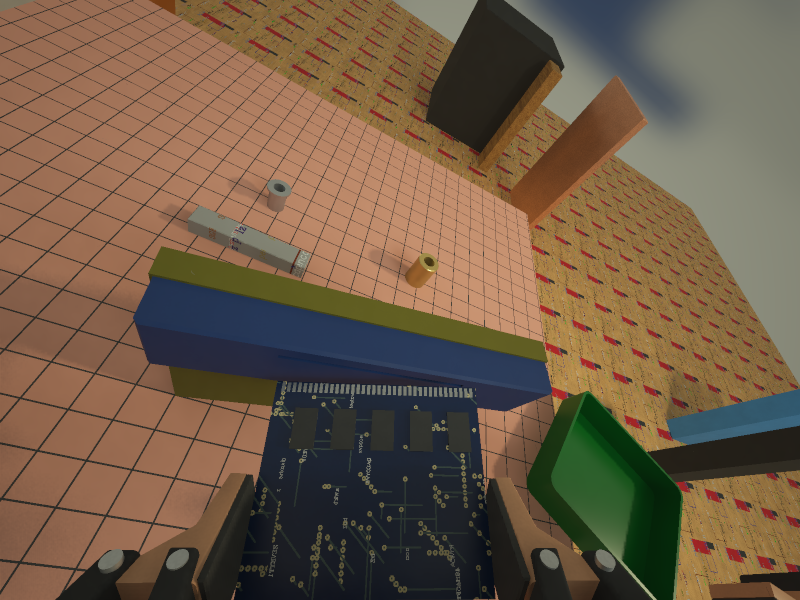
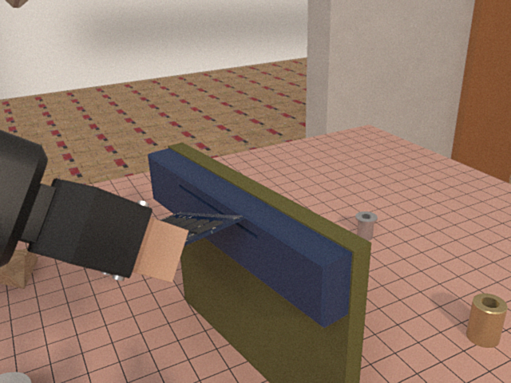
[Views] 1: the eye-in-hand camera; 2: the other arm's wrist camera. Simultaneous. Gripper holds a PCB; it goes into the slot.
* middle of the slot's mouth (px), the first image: (380, 373)
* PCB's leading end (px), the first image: (378, 384)
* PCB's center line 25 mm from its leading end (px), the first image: (375, 454)
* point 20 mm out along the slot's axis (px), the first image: (379, 425)
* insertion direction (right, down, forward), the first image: [-0.02, -0.84, 0.54]
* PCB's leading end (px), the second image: (208, 214)
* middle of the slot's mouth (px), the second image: (214, 208)
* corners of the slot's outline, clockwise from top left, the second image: (179, 184), (256, 234), (256, 238), (180, 187)
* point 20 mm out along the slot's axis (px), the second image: (182, 220)
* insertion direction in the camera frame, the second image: [0.80, -0.28, 0.53]
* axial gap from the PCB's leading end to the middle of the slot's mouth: 4 mm
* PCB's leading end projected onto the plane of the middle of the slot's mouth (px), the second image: (214, 212)
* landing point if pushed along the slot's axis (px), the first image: (378, 375)
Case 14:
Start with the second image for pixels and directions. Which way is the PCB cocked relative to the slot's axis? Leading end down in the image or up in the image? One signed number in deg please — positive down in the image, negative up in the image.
-3
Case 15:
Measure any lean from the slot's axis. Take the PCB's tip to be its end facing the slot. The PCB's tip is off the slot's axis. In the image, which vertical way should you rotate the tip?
Down
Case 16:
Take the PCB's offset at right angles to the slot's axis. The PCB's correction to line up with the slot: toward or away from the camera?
Toward
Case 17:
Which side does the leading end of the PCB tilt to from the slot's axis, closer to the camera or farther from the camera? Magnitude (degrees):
2 degrees closer
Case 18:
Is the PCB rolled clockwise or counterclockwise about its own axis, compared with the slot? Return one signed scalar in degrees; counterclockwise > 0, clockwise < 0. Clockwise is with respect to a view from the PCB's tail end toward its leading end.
22
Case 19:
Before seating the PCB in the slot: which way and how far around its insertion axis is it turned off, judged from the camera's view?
counterclockwise 22°
